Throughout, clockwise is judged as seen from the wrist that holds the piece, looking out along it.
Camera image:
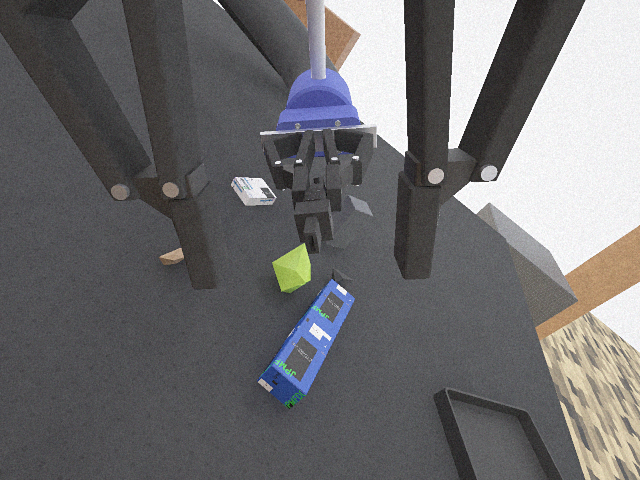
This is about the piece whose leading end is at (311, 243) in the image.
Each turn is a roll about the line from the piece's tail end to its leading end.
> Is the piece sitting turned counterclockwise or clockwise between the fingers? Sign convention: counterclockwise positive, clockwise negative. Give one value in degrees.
-5
